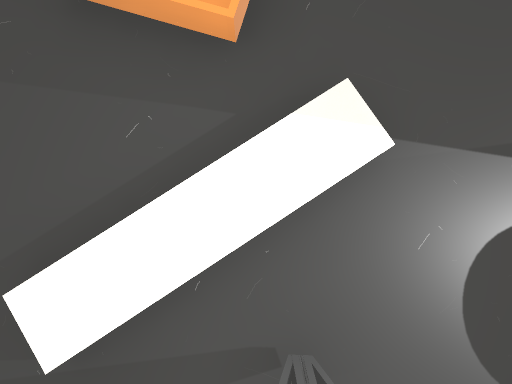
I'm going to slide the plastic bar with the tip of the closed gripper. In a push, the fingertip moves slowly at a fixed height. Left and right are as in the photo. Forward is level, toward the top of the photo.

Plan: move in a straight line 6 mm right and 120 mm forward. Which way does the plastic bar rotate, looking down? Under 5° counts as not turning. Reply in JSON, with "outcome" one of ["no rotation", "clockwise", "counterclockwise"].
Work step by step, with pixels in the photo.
The push goes from (299, 364) to (307, 122).
In the photo, it goes mostly up.
The center of mass is at (207, 218).
The push's line passes right of the center of mass.
Pushing up, right of the center of mass, turns it counterclockwise.
Answer: {"outcome": "counterclockwise"}

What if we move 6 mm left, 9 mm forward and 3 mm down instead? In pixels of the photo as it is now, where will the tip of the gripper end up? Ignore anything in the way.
(285, 342)

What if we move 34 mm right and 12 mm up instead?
(381, 375)
